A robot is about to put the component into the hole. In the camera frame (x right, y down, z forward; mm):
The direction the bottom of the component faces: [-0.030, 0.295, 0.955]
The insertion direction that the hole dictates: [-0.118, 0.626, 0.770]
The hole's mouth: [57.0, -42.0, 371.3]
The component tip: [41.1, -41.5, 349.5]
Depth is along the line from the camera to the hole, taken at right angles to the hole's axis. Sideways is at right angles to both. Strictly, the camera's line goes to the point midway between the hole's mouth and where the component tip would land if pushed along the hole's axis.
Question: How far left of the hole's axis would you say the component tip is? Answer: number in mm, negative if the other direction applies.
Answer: +12.8

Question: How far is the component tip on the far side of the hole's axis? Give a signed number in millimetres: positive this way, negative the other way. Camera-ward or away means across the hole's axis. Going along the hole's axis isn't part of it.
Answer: -18.7

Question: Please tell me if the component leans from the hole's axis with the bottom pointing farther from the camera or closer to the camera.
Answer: Farther
